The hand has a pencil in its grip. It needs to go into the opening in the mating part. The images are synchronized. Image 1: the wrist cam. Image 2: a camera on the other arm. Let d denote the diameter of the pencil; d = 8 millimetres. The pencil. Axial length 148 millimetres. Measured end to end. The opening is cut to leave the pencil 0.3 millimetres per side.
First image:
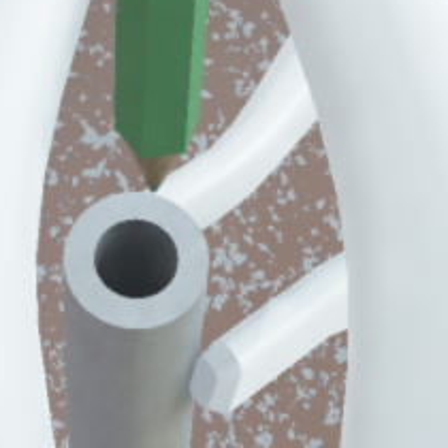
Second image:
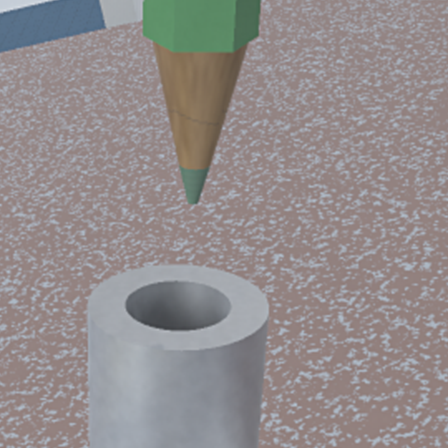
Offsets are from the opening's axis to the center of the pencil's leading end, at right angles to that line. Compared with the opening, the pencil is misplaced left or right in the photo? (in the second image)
Right
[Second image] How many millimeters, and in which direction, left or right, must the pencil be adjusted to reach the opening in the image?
0.9 mm, left
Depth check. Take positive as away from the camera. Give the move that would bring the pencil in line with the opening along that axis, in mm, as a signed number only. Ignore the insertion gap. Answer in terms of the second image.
+2.5
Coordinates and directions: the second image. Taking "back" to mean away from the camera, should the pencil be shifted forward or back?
back
